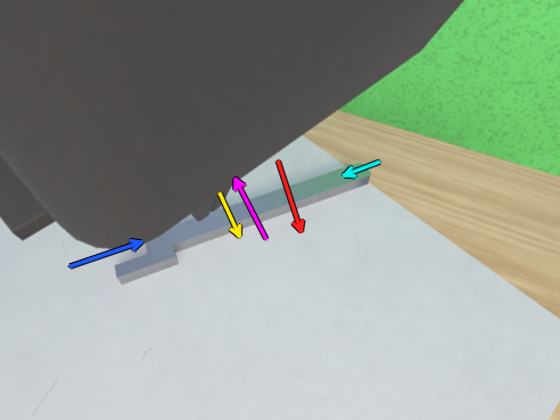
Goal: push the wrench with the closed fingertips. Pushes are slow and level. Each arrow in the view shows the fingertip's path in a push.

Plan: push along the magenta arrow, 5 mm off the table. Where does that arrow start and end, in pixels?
From [265, 238] to [235, 179]

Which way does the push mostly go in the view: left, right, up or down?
up

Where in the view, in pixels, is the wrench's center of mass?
[240, 215]

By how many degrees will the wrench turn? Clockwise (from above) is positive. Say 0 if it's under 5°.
-28
